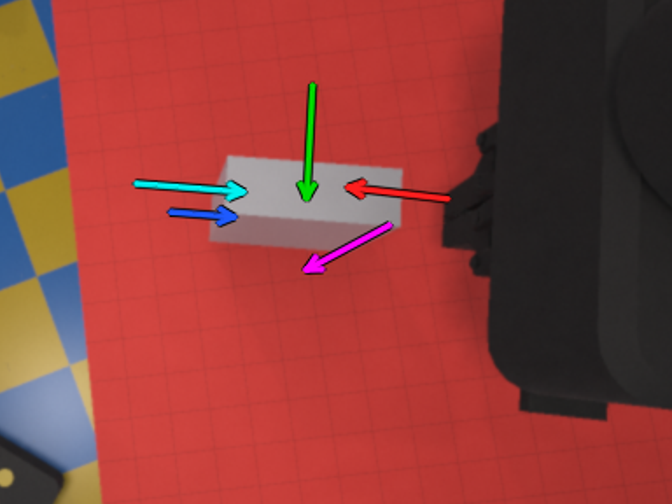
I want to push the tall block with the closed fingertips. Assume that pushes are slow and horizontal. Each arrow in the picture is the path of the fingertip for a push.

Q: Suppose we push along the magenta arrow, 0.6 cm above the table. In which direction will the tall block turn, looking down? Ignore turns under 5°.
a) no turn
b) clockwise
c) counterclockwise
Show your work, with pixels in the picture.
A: The push goes from [389, 225] to [306, 269].
In the picture, it goes mostly left.
The center of mass is at [294, 209]. Projected to the push's height, it's at [282, 221].
The push's line passes below the center of mass.
Pushing left, below the center of mass, turns it clockwise.
Answer: b
